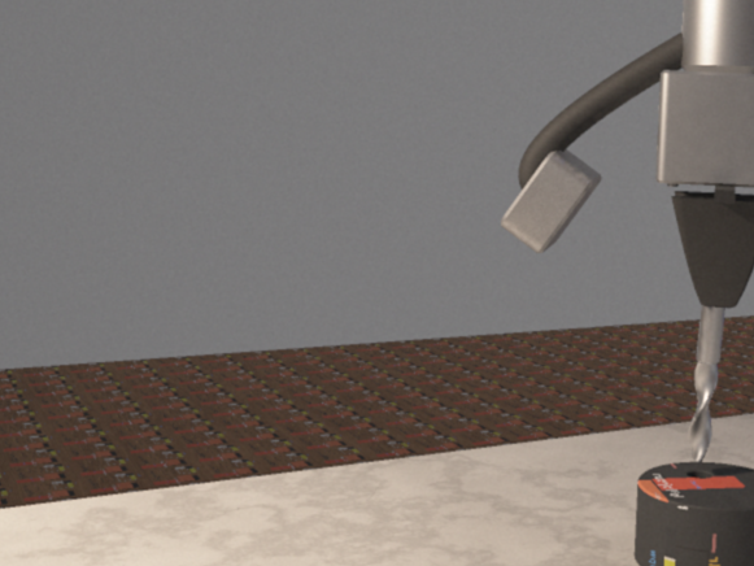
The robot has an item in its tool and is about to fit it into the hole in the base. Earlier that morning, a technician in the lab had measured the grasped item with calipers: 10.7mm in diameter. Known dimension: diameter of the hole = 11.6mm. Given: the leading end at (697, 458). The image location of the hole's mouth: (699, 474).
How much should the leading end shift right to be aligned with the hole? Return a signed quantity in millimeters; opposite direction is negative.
1.6
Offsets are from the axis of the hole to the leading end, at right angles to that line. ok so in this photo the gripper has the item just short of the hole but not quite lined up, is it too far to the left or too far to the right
too far to the left
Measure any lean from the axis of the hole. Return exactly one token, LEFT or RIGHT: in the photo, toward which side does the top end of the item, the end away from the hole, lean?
RIGHT
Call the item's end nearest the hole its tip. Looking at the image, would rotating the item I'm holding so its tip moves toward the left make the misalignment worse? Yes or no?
Yes
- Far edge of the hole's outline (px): (700, 470)
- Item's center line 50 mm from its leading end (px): (708, 351)
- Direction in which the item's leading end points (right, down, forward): [-0.09, 0.99, 0.12]
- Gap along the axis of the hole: 7.8 mm
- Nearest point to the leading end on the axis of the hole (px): (700, 458)
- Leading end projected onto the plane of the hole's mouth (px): (696, 474)
